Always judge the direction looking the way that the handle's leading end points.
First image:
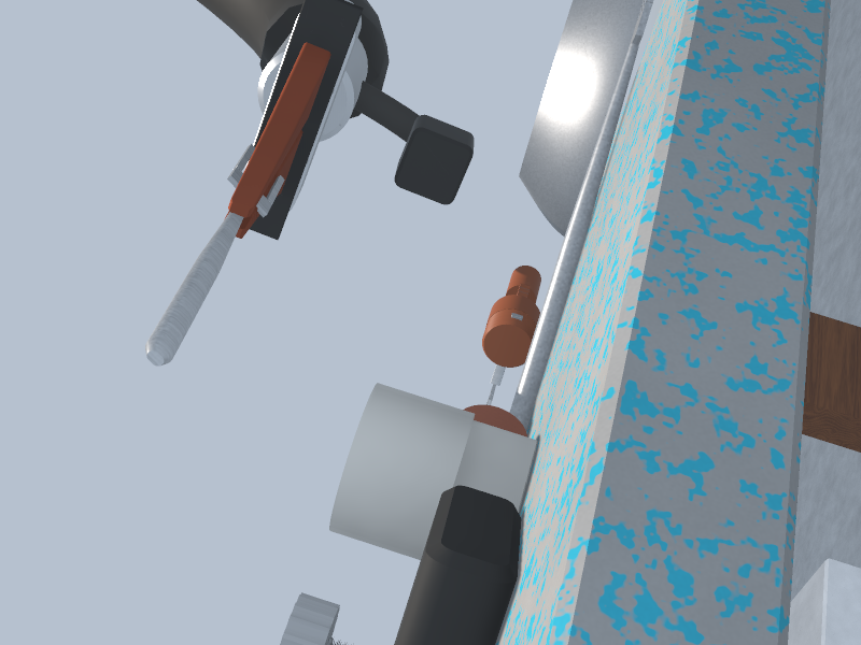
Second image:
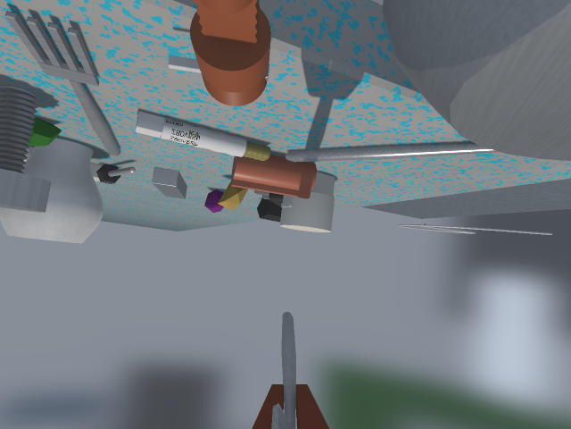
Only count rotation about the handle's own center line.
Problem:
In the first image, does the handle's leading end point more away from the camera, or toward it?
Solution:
Toward
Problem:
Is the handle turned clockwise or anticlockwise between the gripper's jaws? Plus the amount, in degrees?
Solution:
28.2° anticlockwise
